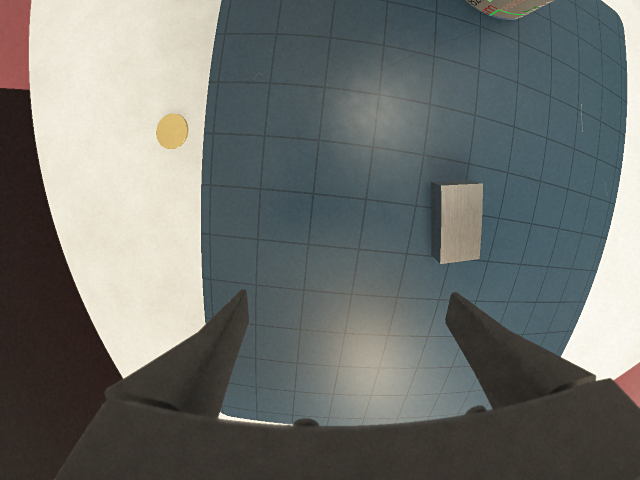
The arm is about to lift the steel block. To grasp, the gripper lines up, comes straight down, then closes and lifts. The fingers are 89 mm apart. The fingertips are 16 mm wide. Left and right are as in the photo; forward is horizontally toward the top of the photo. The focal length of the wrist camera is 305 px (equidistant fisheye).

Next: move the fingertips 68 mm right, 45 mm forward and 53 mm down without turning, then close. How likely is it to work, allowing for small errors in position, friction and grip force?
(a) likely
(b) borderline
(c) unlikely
a

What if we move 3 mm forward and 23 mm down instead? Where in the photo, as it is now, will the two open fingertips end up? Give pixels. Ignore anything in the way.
[256, 276] and [432, 279]

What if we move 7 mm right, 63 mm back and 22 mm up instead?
[270, 436] and [447, 428]

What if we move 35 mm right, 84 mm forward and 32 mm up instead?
[336, 77] and [587, 126]

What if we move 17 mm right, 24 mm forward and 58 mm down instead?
[295, 218] and [443, 223]

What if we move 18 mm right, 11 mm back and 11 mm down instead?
[292, 315] and [467, 313]

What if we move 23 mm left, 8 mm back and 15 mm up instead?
[190, 338] and [406, 345]

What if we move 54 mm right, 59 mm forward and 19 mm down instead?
[373, 162] and [535, 179]
